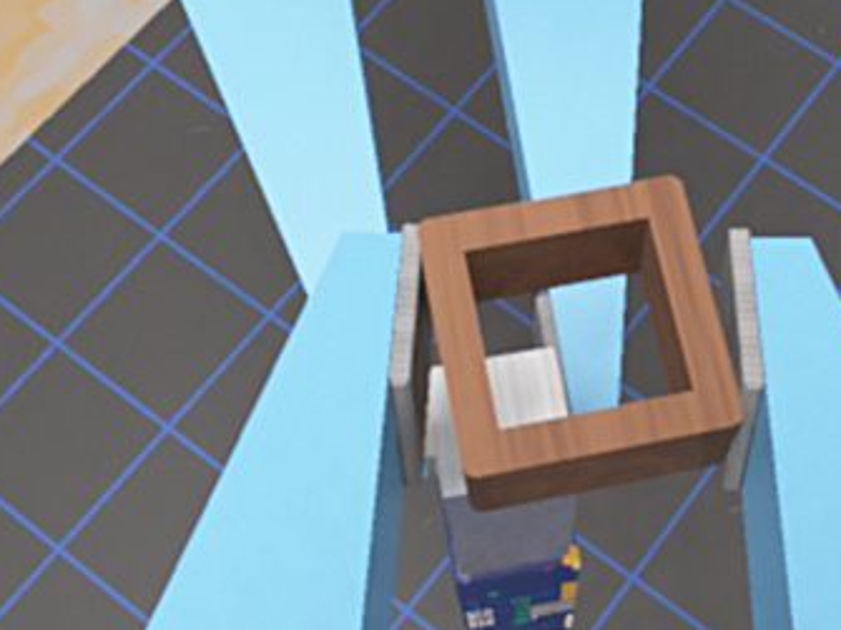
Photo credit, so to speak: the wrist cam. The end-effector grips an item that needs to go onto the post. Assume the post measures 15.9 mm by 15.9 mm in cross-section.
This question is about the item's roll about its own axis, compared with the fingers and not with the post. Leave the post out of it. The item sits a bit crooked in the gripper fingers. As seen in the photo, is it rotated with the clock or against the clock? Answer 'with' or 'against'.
against
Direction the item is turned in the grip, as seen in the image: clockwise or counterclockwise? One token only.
counterclockwise
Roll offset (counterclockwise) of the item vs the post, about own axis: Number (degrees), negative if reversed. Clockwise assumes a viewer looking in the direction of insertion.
1
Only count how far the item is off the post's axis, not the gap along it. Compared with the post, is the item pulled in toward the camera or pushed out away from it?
Pulled in
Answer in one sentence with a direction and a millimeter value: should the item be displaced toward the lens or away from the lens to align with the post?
It should be displaced 3.1 mm away from the lens.
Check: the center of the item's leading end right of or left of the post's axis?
Right
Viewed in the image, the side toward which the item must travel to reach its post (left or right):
Left
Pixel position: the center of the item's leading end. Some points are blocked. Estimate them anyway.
x=573, y=368
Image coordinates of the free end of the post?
x=499, y=421
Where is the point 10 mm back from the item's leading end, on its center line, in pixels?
x=575, y=329
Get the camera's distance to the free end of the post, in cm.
16.2 cm
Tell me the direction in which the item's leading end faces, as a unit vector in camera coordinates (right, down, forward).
[-0.02, 0.37, 0.93]
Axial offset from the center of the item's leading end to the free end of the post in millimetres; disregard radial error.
26.4 mm
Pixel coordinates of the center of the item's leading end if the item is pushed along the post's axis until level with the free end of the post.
x=567, y=446
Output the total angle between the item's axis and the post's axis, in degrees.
0°
